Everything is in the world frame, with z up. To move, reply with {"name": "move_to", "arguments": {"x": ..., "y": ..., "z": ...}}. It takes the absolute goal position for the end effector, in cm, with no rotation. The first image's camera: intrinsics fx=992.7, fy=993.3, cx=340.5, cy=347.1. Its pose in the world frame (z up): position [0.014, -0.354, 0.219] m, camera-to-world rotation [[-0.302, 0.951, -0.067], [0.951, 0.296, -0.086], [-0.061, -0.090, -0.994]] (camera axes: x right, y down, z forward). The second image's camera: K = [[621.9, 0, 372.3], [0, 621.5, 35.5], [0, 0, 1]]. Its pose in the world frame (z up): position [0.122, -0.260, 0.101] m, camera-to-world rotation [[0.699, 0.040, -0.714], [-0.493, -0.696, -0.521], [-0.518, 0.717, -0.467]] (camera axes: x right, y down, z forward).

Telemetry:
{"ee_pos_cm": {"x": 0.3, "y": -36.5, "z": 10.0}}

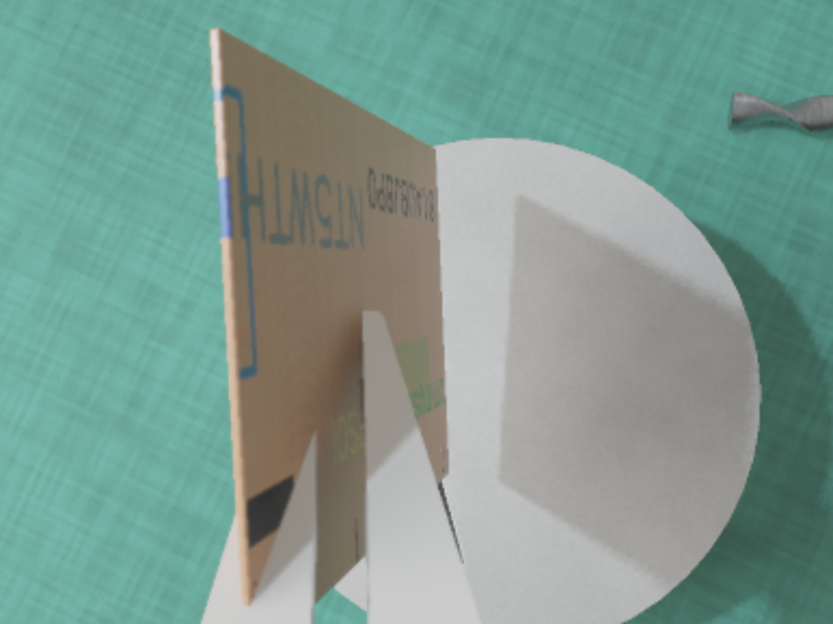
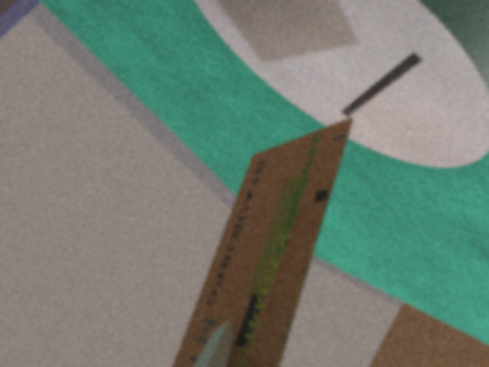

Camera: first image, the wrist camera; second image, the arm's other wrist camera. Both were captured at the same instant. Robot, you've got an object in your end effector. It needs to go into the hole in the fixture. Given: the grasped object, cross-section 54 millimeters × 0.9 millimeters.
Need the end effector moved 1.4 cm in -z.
{"name": "move_to", "arguments": {"x": 0.3, "y": -36.5, "z": 8.6}}
